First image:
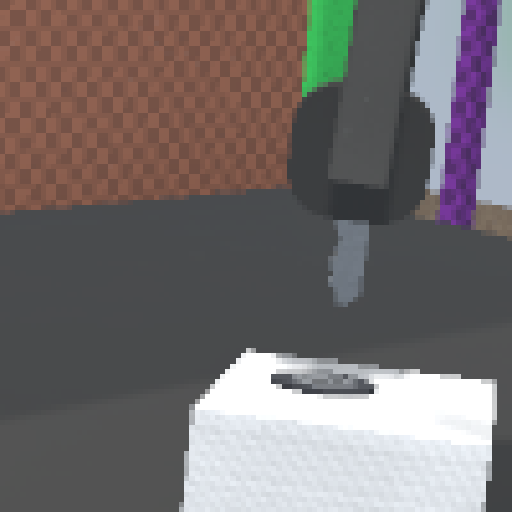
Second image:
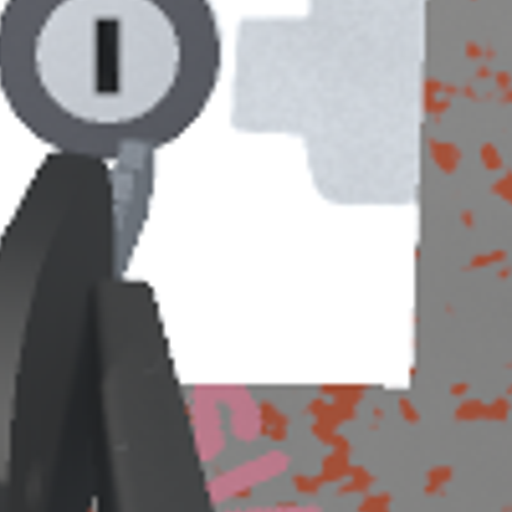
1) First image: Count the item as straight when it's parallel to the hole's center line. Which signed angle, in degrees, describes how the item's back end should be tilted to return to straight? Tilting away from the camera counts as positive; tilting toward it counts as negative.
+17°
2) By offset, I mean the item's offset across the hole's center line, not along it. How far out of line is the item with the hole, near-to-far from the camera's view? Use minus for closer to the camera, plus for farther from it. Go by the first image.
+2 mm
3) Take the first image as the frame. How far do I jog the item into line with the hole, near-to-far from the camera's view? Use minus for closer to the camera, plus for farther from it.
-2 mm
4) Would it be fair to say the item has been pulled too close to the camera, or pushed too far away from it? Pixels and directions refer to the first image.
pushed
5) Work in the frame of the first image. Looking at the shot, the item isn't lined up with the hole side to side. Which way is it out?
Right
